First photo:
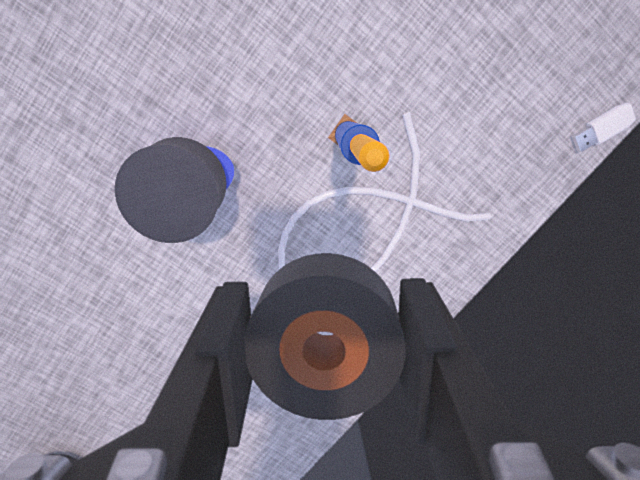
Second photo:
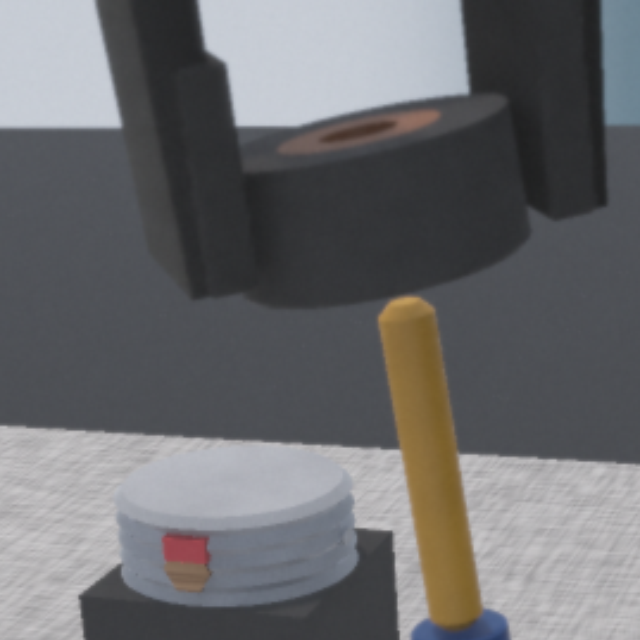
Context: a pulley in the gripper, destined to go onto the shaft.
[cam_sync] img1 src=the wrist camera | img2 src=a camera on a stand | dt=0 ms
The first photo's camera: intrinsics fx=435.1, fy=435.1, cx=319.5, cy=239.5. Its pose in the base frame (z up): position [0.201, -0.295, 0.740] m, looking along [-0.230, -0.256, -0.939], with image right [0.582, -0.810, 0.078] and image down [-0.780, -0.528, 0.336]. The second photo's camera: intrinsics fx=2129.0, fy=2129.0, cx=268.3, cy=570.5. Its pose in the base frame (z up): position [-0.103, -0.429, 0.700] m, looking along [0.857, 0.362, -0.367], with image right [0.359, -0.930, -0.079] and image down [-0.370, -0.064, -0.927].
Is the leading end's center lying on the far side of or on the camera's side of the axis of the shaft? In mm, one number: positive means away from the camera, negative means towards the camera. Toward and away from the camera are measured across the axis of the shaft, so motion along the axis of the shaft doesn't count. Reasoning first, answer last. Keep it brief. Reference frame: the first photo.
The first photo: leading end at [326, 318], shaft at [374, 157]
The second photo: leading end at [386, 266], shaft at [404, 301]
Let g be the gap along the axis, d the offset away from the first photo's camera, and s the offset to the right in the first photo
s ≈ -22.6 mm
In the first photo it looks 18.5 mm out along the axis: 0.14 g + 0.77 d + 0.62 s = 18.5
In the second photo it looks 4.9 mm out along the axis: 0.98 g - 0.19 d + 0.1 s = 4.9
Solving: g = 15.0 mm, d = 39.5 mm
Final answer: 39.5
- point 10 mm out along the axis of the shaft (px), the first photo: [379, 160]
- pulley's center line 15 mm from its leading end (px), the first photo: [324, 345]
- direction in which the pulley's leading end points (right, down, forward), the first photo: [0.05, -0.27, 0.96]
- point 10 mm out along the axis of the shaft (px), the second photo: [393, 237]
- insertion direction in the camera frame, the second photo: [0.18, 0.93, 0.32]
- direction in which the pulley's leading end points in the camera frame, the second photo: [0.22, 0.92, 0.33]
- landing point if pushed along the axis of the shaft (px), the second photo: [404, 376]
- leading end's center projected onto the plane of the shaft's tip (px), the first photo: [326, 296]
